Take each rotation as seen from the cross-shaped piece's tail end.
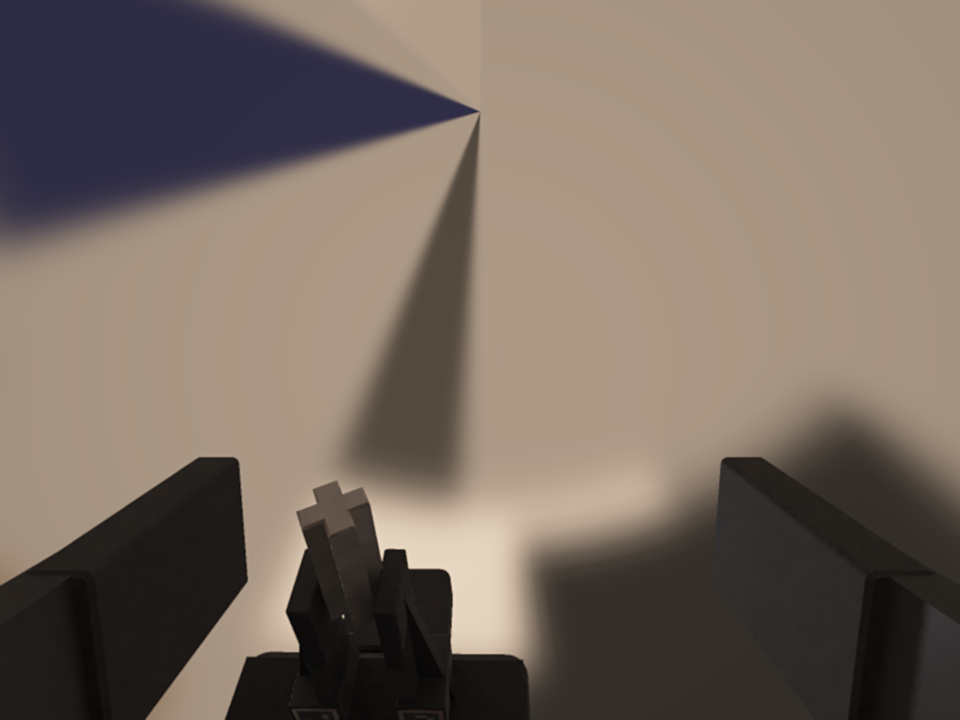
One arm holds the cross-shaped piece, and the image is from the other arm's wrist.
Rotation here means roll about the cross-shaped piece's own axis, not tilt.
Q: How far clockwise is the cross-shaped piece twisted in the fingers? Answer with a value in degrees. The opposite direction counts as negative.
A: 28
